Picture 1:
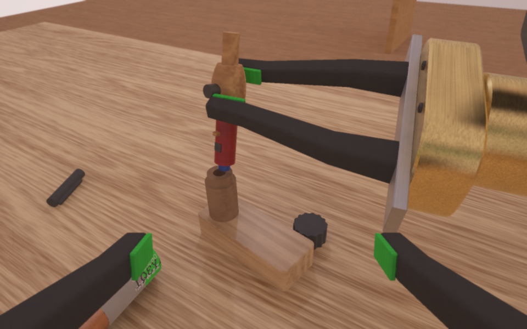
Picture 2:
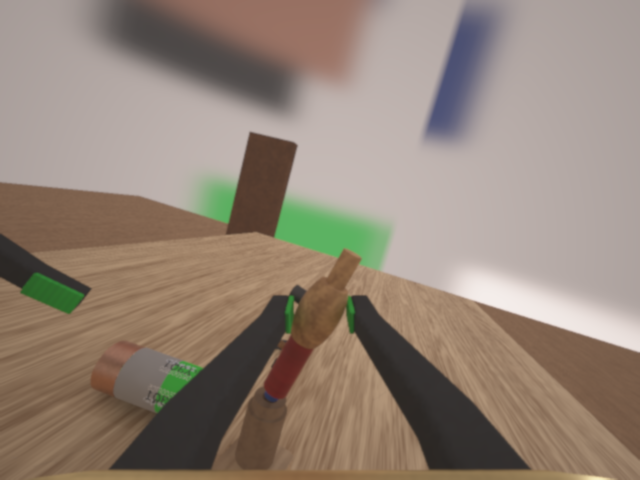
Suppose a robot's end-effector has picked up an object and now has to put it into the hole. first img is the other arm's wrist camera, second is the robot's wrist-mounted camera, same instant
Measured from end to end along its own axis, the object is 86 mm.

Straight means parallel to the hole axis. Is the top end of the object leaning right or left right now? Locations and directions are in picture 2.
Right
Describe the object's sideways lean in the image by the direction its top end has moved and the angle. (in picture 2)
Right, 13.2°
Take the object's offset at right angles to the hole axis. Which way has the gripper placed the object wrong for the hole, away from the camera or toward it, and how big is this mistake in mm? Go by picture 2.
Toward the camera, 3.8 mm.
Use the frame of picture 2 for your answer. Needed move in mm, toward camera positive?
-3.8 mm
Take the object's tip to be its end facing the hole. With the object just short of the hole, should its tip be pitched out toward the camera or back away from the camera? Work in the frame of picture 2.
Out toward the camera
